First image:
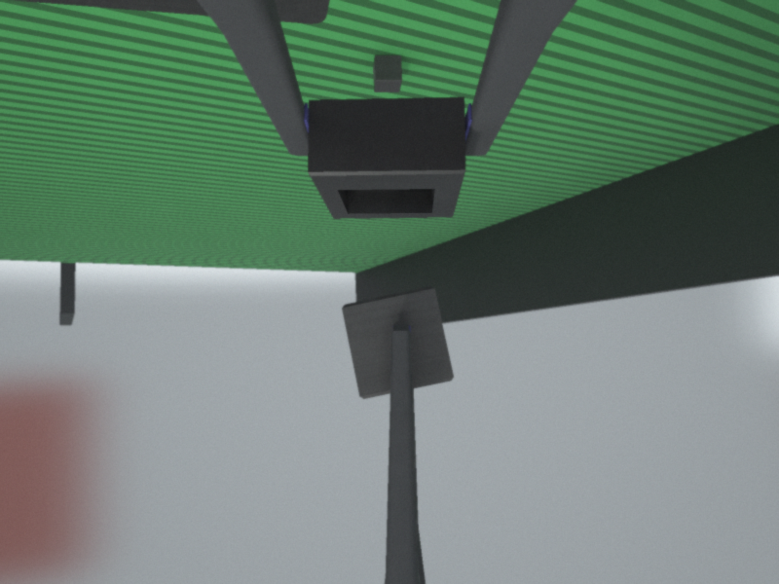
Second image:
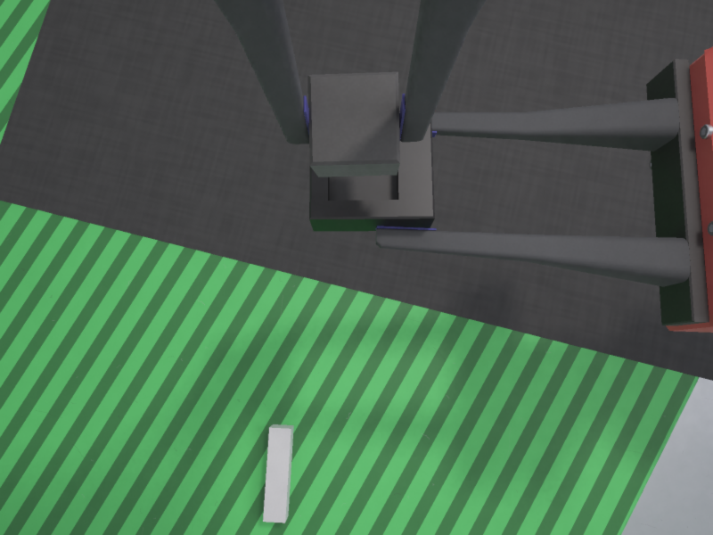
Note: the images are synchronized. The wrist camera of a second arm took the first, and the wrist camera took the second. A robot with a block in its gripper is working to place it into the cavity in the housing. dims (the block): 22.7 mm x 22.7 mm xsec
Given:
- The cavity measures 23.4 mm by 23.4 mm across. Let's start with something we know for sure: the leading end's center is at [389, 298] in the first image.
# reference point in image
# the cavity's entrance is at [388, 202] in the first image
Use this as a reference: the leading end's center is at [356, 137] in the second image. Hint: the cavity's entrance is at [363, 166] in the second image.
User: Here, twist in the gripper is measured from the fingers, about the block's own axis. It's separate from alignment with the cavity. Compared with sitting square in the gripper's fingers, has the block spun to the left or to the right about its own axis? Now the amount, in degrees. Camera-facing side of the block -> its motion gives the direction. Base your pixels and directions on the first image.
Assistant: 0°
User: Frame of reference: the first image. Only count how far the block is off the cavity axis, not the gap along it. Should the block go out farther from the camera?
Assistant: No
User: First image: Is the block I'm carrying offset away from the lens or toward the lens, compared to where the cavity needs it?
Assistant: It's offset away from the lens.
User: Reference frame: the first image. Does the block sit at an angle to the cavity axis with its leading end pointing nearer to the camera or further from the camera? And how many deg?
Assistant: 1° nearer
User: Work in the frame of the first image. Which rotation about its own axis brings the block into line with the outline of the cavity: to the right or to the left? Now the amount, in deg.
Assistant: 1° right
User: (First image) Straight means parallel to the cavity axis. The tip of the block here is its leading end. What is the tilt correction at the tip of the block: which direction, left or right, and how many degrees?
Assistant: Right, 12°
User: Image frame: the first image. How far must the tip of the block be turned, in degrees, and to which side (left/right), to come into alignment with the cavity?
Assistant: 12 degrees, right
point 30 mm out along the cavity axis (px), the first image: [388, 318]
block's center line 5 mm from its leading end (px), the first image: [393, 317]
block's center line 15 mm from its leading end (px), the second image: [354, 125]
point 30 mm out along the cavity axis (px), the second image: [363, 128]
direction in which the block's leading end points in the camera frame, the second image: [0.03, -0.03, 1.00]
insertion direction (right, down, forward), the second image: [0.01, 0.17, 0.98]
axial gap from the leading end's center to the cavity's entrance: 0.0248 m
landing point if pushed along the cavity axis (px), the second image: [357, 167]
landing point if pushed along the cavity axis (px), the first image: [389, 204]
